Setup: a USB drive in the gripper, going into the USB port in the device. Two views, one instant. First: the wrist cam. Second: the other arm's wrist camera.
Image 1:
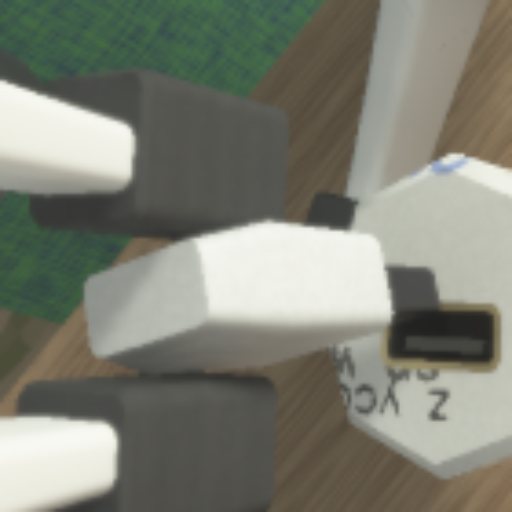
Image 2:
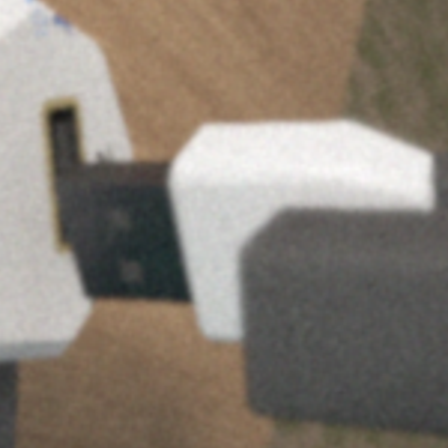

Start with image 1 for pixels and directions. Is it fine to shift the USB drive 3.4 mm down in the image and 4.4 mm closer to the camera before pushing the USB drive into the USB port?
Not yet. Turn the USB drive 15.3° clockwise, as seen from its rear end. Then make that move, and slide it straight in.

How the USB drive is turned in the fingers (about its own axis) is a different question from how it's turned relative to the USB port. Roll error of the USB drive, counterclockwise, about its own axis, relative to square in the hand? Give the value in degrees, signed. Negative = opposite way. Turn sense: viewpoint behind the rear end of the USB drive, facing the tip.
15.3
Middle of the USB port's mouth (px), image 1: [439, 336]
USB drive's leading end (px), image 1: [390, 303]
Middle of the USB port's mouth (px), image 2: [68, 174]
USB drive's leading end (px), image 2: [78, 230]
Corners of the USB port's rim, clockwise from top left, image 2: [44, 109], [75, 103], [88, 232], [59, 247]
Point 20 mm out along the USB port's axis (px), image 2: [273, 174]
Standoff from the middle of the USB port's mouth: 2.5 mm
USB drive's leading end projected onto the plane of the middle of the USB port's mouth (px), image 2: [54, 229]
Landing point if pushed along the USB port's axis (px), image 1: [404, 304]
